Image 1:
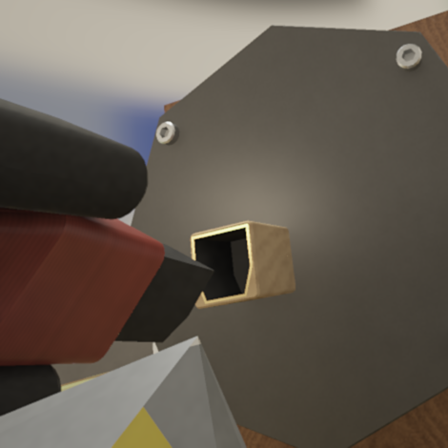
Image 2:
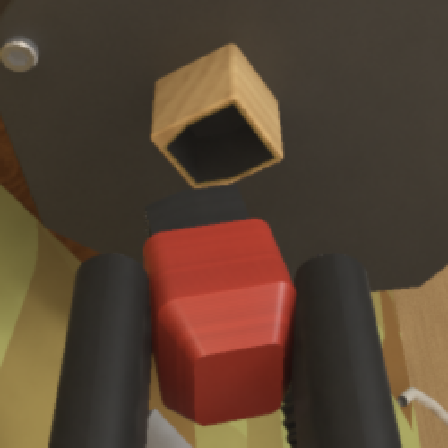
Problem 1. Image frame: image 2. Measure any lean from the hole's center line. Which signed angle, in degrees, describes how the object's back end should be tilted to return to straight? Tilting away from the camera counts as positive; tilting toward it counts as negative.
+7°
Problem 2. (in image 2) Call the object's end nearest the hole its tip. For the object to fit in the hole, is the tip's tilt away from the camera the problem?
Yes
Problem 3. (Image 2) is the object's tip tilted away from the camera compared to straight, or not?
yes
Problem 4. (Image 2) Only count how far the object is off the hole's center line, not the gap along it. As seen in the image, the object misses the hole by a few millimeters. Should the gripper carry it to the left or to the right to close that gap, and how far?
To the right, 4 mm
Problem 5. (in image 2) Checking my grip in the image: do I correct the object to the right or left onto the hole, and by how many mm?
Right, 4 mm
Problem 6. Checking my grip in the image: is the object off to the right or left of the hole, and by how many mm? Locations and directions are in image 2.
Left, 4 mm
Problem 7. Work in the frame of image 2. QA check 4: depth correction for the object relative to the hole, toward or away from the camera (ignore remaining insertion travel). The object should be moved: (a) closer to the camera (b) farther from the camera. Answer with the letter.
a
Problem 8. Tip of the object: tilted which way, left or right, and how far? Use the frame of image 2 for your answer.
12° to the left
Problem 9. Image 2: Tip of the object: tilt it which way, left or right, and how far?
12° to the right
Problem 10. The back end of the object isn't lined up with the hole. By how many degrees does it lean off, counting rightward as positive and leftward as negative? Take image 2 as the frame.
+12°
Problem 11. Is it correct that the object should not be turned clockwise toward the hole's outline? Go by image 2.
Yes
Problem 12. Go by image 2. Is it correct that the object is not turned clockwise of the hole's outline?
No
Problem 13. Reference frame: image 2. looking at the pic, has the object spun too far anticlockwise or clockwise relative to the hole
clockwise
